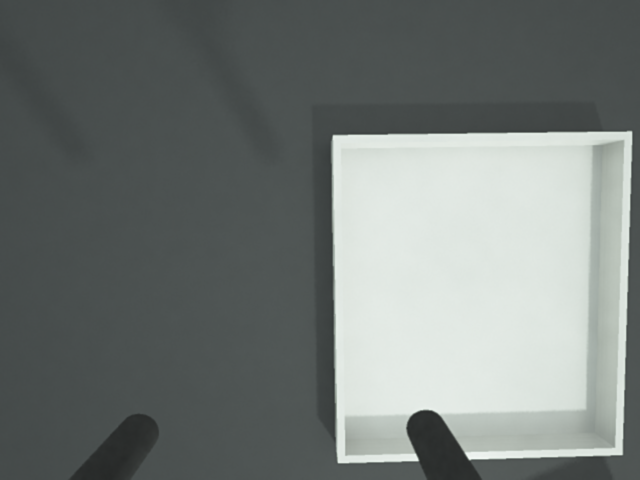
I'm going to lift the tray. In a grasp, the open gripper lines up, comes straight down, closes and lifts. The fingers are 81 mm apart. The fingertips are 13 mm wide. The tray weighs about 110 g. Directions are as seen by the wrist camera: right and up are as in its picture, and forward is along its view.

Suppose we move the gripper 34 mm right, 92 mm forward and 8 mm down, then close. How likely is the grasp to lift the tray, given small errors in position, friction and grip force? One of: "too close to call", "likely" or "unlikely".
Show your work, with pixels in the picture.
Open fingertips: (286, 363) and (427, 361)
Their height above the table: 6 mm
Way in: clear.
The fingers overlap it by 13 mm from their tips.
Width at the pads: 3 mm
Once gripped, the pads press on it head-on.
Weight: about 110 g
Center of mass: (471, 295), 86 mm horizontally from the middle of where it's gripped
The pads can hold that.
Answer: likely
